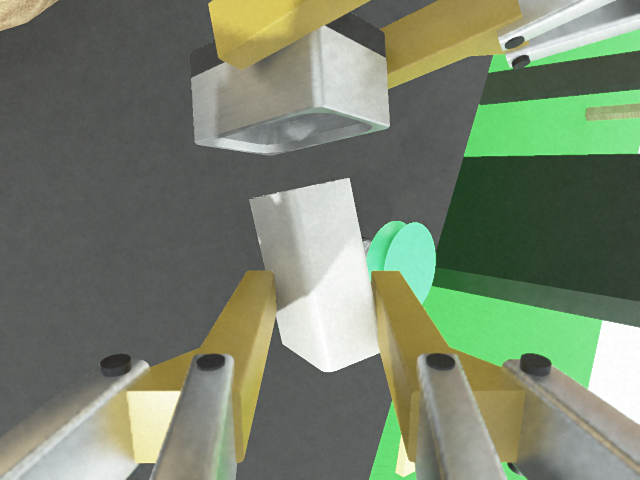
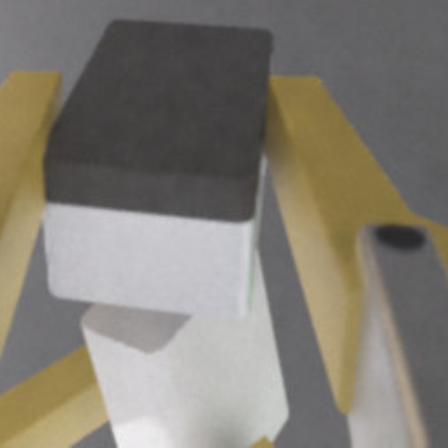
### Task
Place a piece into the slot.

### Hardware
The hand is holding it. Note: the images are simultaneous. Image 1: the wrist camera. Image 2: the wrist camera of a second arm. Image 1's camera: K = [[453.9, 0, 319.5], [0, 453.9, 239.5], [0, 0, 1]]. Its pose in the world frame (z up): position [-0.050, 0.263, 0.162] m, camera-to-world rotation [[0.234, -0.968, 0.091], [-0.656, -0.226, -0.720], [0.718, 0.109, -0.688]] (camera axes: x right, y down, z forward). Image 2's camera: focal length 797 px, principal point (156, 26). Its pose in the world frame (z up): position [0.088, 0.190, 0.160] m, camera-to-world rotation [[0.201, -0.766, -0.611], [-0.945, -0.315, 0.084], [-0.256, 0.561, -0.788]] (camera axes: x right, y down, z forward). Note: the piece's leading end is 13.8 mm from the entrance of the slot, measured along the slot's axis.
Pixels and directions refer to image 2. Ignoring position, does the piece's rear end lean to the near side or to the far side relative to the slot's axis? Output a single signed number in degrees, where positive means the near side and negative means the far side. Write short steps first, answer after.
Leading end at (171, 276)
30 mm back along its center line: (202, 404)
If it were straight, that would be at (172, 397)
The difference has a component of 9.6 px to the near side
At about 4.6 px/mm, that's 9.6 / 4.6 = 2.1 mm
Its rear end leans asin(2.1 / 30) = 4° that way, so its leading end points to the far side
=> 4
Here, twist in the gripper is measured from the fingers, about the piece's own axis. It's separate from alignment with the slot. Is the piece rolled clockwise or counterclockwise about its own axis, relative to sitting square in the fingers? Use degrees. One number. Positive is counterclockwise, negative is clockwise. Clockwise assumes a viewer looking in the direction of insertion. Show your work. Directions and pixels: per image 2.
Across its leading end, its midline runs from (112, 340) to (221, 222)
Square in the fingers, that would run from (87, 320) to (248, 236)
So it's rolled about 25° clockwise
=> -25
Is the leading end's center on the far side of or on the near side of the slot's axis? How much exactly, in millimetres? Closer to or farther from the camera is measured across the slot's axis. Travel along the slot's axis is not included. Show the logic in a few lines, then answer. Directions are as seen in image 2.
Image 2: leading end at (171, 276), slot at (171, 210)
Image 1: leading end at (295, 189), slot at (290, 136)
Let g be the gap along the axis, d the offset away from image 2's camera, and s the offset to the right in image 2
s ≈ -0.1 mm
In image 2 it looks 11.1 mm out along the axis: 0.78 g - 0.63 d = 11.1
In image 1 it looks 13.3 mm out along the axis: 0.97 g + 0.12 d + 0.19 s = 13.3
Solving: g = 13.8 mm, d = -0.5 mm
=> 0.5 mm to the near side
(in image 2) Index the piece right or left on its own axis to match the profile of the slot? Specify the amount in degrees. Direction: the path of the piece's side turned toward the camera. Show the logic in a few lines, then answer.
Across its leading end, its midline runs from (112, 340) to (221, 222)
Matched to the slot, that would run from (153, 348) to (185, 219)
So it's rolled about 26° left
=> 26° right
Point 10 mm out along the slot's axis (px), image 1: (292, 174)
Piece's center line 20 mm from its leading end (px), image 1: (311, 263)
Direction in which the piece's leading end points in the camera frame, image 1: [-0.21, -0.97, -0.12]
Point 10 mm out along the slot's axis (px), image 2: (171, 257)
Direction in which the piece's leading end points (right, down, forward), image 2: [-0.20, -0.91, -0.37]
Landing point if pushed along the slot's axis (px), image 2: (170, 213)
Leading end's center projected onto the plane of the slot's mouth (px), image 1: (292, 135)
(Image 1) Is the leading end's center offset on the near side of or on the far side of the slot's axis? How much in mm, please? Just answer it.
0.5 mm to the near side
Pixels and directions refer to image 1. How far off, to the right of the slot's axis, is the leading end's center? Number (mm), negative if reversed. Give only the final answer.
0.5
